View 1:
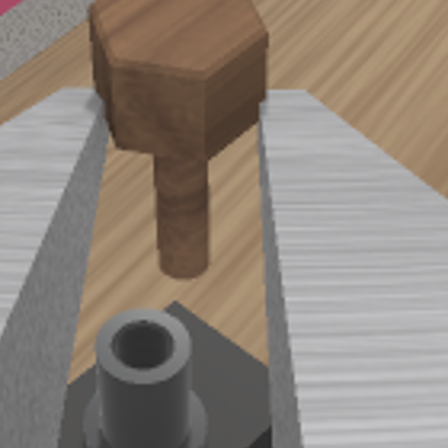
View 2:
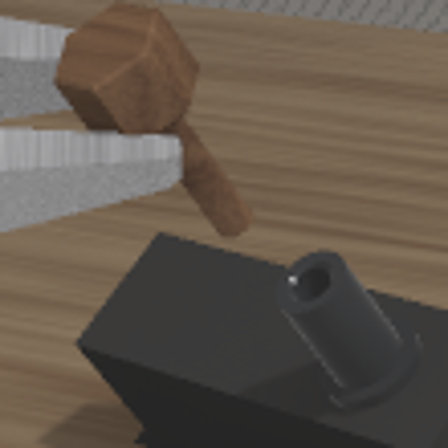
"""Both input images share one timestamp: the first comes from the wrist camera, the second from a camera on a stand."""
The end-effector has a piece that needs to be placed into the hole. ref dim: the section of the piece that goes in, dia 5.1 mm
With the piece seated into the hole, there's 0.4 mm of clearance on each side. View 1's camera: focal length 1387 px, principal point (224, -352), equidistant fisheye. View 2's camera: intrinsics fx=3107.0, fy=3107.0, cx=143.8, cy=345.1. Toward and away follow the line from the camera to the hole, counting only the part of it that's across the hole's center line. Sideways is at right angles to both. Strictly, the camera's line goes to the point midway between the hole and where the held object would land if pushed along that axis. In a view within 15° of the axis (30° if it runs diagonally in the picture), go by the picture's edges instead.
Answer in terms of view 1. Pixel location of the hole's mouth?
(142, 345)

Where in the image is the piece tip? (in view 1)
(183, 260)

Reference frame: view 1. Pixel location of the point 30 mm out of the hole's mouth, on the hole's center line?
(138, 165)

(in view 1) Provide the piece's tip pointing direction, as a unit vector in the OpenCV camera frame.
[0.00, 0.90, 0.44]

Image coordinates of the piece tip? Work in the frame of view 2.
(235, 223)

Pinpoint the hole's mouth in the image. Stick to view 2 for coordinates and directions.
(310, 281)

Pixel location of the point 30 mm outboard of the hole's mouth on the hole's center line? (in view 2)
(198, 131)

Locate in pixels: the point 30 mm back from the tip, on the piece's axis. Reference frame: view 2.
(117, 60)

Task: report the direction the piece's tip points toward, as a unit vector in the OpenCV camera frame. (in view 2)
[0.49, 0.63, 0.60]

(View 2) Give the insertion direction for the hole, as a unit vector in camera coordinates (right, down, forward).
[0.49, 0.61, 0.62]

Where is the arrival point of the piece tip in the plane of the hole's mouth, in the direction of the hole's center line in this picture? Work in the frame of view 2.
(300, 309)

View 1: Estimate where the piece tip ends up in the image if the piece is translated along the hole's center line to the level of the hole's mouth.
(183, 358)

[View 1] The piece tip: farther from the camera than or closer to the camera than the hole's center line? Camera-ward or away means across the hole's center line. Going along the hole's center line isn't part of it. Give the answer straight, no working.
Closer

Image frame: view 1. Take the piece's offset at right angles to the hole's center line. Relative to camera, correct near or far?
Far

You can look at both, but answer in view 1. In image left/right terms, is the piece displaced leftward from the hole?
No

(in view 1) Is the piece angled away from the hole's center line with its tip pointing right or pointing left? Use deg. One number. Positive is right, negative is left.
1

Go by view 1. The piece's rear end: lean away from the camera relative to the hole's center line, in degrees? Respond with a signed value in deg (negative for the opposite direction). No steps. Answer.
0

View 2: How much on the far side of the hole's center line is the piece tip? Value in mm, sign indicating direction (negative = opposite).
-3

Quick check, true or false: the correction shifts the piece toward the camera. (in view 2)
False
